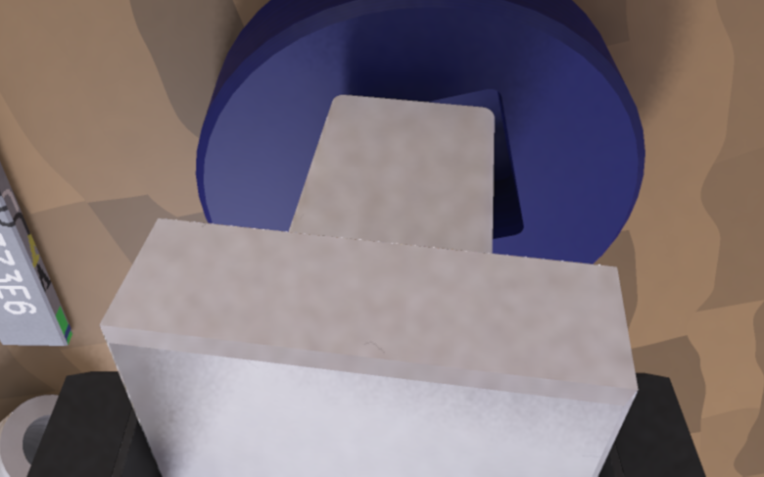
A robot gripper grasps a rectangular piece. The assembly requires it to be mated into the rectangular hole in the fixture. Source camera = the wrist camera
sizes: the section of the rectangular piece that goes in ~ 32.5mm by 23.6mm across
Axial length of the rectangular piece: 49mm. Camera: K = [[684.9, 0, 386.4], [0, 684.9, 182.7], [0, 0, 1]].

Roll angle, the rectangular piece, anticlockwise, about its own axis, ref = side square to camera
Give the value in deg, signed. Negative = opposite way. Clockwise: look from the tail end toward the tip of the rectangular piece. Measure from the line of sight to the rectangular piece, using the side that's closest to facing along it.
4
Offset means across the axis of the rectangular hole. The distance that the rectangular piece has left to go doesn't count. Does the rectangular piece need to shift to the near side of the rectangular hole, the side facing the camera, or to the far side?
far
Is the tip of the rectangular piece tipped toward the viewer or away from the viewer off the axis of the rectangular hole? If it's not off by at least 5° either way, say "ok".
ok
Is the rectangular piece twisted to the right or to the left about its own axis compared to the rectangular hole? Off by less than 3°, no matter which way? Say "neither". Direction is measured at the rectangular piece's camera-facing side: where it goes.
right
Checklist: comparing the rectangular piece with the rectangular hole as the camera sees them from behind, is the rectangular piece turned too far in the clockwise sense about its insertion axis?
Yes
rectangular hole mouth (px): [443, 180]
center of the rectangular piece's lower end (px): [408, 186]
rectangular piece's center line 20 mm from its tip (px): [392, 282]
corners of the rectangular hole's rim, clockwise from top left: [349, 118], [499, 86], [525, 233], [398, 256]
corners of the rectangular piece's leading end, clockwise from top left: [331, 93], [495, 108], [472, 264], [337, 250]
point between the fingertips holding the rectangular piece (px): [370, 407]
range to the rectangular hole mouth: 11.7 cm
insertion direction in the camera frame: [-0.01, -0.66, 0.75]
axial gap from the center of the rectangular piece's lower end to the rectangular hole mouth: 7 mm
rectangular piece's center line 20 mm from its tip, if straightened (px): [413, 284]
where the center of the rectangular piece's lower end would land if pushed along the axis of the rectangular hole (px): [406, 160]
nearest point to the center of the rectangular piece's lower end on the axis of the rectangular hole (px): [446, 207]
